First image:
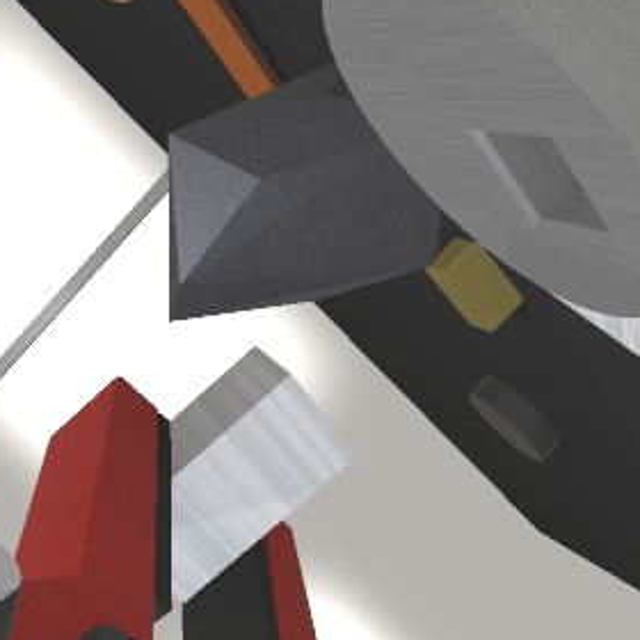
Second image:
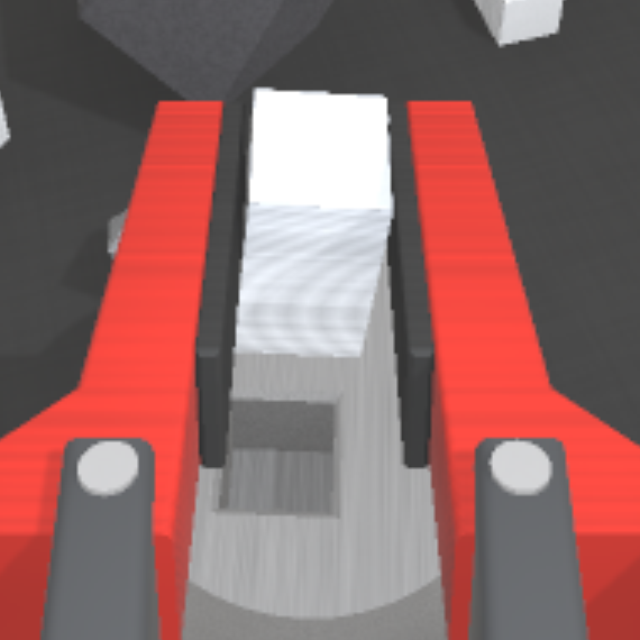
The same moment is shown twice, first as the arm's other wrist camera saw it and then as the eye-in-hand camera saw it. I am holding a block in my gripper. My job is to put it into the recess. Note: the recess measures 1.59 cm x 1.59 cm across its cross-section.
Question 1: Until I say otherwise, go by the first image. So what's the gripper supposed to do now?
Tilt the block's rear end 4.7 degrees right and 2.5 degrees away from the camera, pivoting on its tip. Roll it 2.4 degrees clockwise, as seen from its rear end. Shift the block 2.7 mm right and 1.4 mm away from the camera. Then slide it straight in.
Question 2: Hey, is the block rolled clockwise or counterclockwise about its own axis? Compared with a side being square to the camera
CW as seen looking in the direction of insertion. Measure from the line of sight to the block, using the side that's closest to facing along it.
Clockwise
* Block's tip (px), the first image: (304, 399)
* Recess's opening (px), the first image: (541, 187)
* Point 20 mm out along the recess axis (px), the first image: (427, 303)
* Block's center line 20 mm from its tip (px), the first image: (193, 496)
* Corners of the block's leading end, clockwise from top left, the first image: (255, 344), (291, 373), (356, 456), (316, 420)
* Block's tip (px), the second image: (297, 297)
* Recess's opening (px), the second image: (278, 450)
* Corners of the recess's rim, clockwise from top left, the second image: (228, 395), (335, 399), (332, 509), (218, 504)
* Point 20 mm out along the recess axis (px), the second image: (276, 379)
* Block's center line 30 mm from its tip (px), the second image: (321, 146)
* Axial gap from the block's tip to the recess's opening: 40.0 mm
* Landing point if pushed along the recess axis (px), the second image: (300, 450)
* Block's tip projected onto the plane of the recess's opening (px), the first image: (529, 169)
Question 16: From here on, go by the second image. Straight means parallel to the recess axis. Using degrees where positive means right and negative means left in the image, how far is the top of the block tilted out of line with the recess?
5.4°
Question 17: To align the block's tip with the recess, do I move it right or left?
Left
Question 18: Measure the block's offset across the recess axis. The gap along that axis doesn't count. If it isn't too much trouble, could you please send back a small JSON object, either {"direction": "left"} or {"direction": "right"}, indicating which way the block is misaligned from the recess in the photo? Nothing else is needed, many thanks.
{"direction": "right"}
